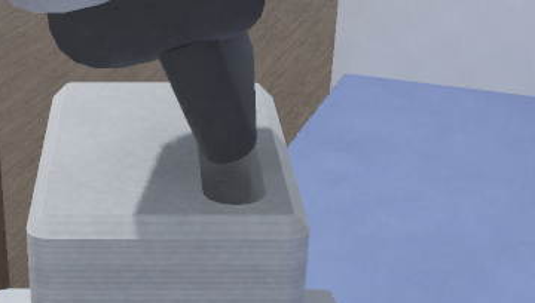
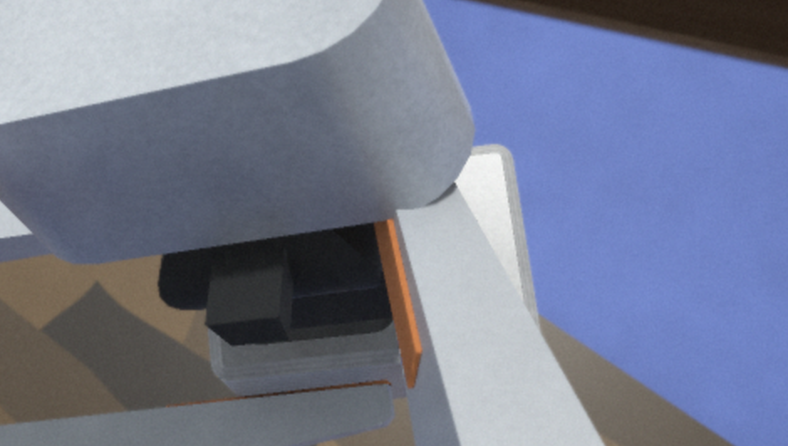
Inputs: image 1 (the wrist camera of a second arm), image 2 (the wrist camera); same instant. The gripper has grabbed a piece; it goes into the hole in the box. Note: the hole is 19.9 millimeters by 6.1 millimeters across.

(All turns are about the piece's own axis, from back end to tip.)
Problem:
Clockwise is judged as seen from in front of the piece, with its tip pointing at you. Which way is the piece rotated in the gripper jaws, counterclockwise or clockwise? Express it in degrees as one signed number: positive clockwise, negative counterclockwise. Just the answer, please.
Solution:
-8
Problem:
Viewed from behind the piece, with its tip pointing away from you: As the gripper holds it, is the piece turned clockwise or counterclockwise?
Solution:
Clockwise
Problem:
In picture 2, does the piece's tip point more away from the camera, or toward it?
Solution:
Away
